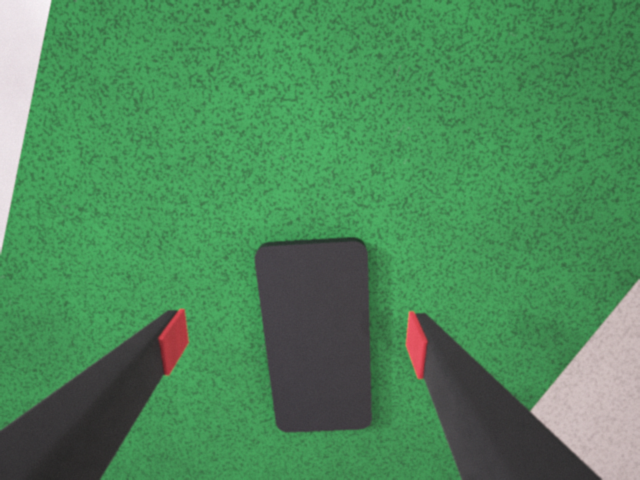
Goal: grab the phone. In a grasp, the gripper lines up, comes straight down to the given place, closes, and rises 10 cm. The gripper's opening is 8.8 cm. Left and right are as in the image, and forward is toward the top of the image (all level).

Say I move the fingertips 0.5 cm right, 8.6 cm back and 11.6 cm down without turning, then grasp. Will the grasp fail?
No.

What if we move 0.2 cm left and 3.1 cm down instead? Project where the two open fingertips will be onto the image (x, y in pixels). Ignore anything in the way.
[205, 290] and [388, 292]
